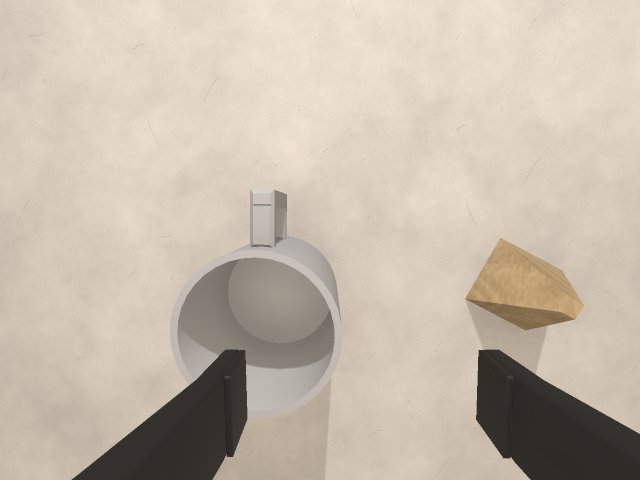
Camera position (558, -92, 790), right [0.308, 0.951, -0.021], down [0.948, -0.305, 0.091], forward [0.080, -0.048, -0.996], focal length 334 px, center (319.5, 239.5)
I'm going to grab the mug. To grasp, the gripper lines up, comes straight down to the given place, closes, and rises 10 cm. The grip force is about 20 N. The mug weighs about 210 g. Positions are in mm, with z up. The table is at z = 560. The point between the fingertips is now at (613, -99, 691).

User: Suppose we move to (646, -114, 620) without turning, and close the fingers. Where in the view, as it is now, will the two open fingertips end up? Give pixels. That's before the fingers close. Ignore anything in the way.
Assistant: (271, 378) and (404, 379)

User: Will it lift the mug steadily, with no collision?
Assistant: No.
